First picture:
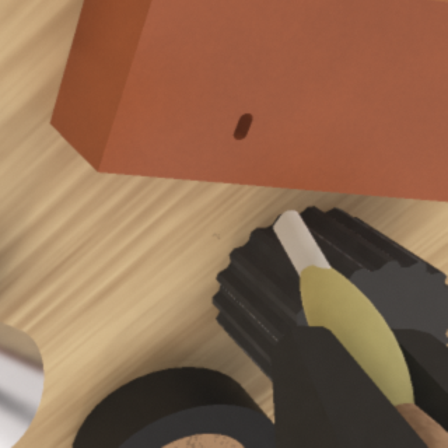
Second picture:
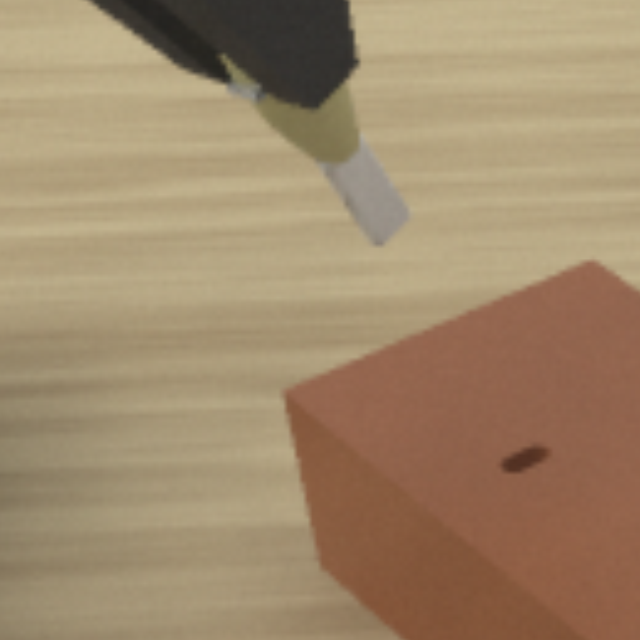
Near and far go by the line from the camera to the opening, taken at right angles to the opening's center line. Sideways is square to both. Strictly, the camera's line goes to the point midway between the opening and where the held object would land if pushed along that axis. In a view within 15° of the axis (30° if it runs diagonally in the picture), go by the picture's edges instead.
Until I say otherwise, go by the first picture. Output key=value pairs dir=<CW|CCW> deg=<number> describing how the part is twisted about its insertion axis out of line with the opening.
dir=CCW deg=9.0

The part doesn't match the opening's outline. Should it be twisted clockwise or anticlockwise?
clockwise

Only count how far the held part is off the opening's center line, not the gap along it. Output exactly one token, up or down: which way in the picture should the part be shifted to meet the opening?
up

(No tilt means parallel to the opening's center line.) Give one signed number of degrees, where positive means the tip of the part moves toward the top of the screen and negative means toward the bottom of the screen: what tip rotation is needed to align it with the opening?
-21.3

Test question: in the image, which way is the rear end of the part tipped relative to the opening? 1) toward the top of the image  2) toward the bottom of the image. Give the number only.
2

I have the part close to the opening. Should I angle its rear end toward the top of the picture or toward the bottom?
Top

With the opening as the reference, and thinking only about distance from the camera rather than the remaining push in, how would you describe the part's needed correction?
Further from the camera
